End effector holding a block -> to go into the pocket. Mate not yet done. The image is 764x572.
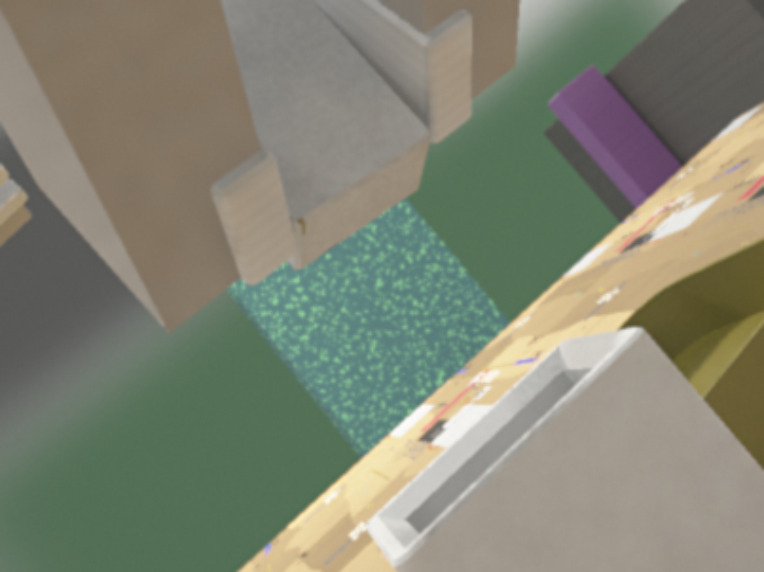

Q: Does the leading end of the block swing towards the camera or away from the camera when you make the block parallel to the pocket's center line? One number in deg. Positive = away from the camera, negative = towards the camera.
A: 14

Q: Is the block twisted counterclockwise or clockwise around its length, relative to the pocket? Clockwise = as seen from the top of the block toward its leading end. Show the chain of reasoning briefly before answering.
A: Across its leading end, its midline runs from (301, 247) to (423, 166)
Matched to the pocket, that would run from (302, 252) to (424, 161)
So it's rolled about 8° counterclockwise
Final answer: counterclockwise

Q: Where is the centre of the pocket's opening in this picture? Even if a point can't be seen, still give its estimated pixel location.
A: (493, 432)

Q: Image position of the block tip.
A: (364, 205)

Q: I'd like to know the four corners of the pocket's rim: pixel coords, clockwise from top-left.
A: (392, 505), (551, 356), (606, 350), (418, 529)

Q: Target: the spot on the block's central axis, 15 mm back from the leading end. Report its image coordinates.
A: (275, 99)

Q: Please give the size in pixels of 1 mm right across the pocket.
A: 10.6

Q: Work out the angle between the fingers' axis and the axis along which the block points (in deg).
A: 79

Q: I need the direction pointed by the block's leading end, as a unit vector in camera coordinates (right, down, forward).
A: [0.64, 0.70, -0.31]

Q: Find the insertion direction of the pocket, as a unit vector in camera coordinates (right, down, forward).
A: [0.64, 0.76, -0.08]

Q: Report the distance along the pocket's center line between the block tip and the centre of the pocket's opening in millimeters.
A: 24.6 mm

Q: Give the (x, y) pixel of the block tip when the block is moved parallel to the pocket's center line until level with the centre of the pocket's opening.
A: (527, 401)

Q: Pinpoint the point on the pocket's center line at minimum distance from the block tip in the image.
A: (330, 234)

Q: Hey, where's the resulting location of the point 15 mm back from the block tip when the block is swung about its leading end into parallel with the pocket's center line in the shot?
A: (268, 90)
